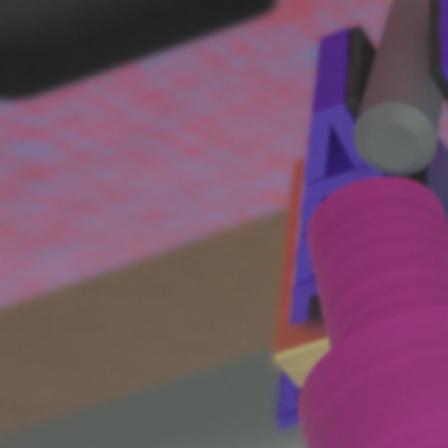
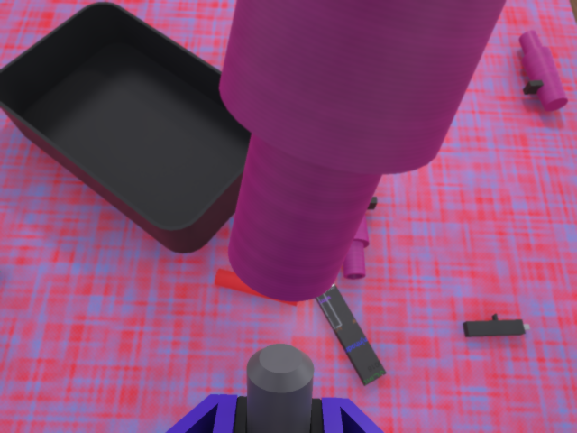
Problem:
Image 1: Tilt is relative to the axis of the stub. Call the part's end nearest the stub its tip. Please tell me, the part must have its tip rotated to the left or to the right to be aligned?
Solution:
To the right.
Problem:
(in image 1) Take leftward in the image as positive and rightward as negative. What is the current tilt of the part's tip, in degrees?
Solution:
19°
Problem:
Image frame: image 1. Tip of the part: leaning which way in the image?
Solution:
Left
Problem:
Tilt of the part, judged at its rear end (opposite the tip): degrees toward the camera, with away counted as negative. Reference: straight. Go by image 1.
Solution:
-6°
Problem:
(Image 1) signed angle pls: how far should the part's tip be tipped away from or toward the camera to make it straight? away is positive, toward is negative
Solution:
+6°
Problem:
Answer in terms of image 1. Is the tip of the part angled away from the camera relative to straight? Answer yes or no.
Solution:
no
